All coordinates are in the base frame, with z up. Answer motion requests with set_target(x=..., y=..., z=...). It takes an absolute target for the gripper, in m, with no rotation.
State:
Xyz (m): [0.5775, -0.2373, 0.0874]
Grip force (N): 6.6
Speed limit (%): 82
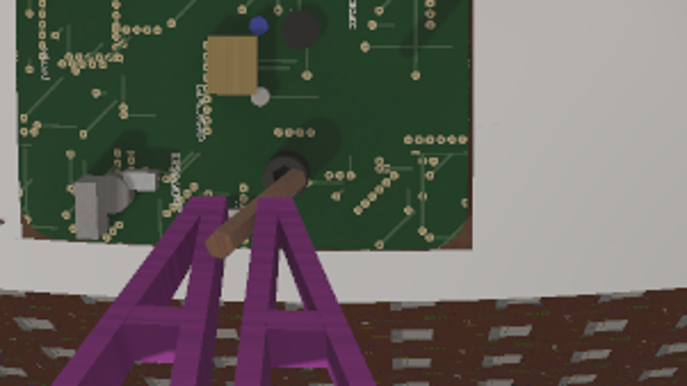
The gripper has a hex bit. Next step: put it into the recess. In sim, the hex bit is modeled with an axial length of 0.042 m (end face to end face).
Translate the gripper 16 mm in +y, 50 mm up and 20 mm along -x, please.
set_target(x=0.5575, y=-0.2213, z=0.1374)
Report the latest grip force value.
6.6 N
